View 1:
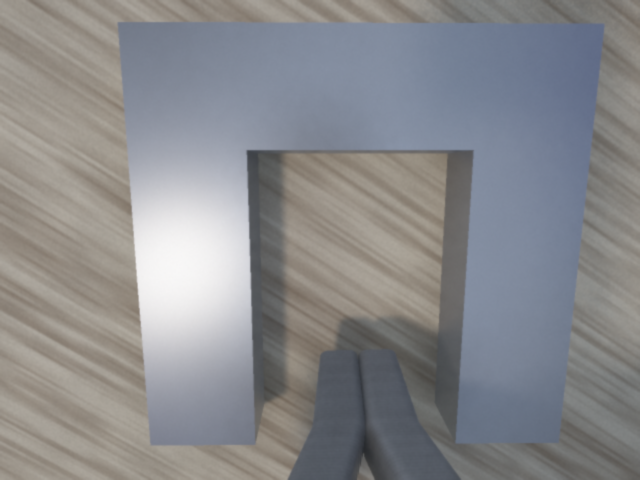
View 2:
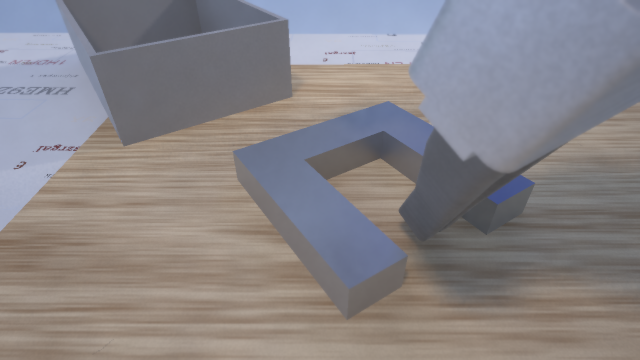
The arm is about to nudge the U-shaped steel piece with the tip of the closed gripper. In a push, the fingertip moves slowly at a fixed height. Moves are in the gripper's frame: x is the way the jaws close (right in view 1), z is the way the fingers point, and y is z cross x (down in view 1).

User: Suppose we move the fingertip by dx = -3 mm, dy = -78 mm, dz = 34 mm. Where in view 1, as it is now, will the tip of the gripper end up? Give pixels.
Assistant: (342, 33)

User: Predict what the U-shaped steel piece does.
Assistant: It slides along with almost no turn.
